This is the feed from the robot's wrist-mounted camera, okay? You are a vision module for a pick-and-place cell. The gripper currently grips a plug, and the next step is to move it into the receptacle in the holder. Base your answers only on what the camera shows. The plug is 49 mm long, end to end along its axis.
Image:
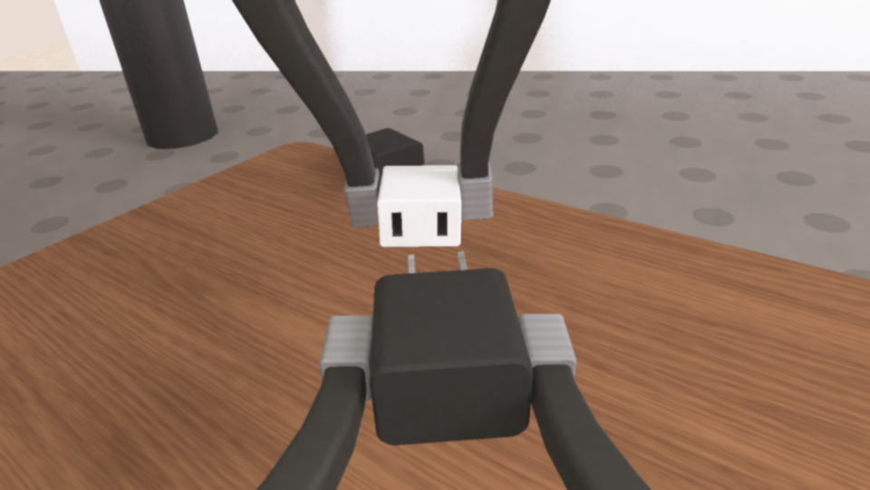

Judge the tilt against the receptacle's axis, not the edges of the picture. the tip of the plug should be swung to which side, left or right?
right
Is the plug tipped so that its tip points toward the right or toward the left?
Its tip points toward the left.
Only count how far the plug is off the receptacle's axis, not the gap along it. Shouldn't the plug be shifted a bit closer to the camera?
Yes
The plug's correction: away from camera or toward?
Toward the camera.
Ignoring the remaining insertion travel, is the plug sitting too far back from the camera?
Yes.
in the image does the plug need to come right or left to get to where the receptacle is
left
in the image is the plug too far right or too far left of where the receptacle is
too far right
